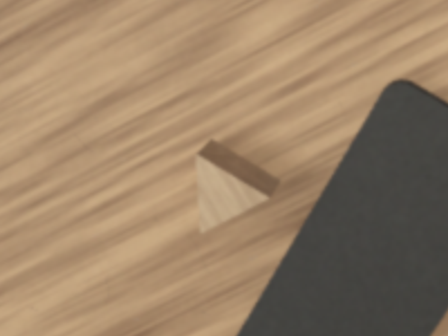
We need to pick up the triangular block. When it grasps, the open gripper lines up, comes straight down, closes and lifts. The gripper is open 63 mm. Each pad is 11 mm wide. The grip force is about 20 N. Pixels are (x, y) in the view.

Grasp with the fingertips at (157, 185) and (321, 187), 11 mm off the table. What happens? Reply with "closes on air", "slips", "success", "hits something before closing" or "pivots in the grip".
success
